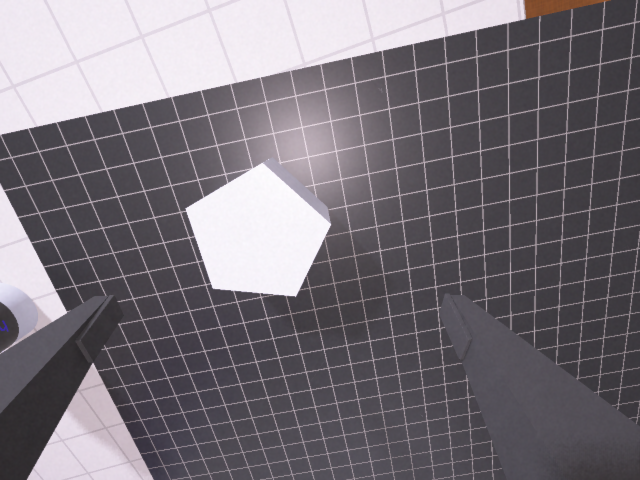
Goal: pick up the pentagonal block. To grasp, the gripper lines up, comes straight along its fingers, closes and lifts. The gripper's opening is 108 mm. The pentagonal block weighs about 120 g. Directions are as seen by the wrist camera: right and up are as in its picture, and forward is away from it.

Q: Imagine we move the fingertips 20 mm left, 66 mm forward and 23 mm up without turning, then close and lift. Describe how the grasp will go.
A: It's held firmly, and lifts cleanly.

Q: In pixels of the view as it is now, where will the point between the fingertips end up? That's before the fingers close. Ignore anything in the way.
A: (260, 238)

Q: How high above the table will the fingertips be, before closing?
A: 27 mm
